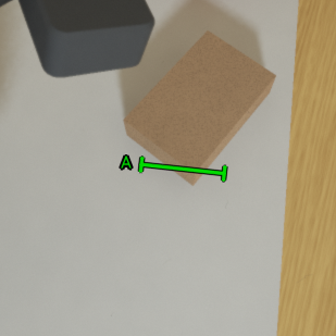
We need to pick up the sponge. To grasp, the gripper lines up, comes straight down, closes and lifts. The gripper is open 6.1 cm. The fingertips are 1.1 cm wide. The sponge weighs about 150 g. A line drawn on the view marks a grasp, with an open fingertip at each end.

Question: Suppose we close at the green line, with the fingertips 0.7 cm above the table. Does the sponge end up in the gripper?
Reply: No.
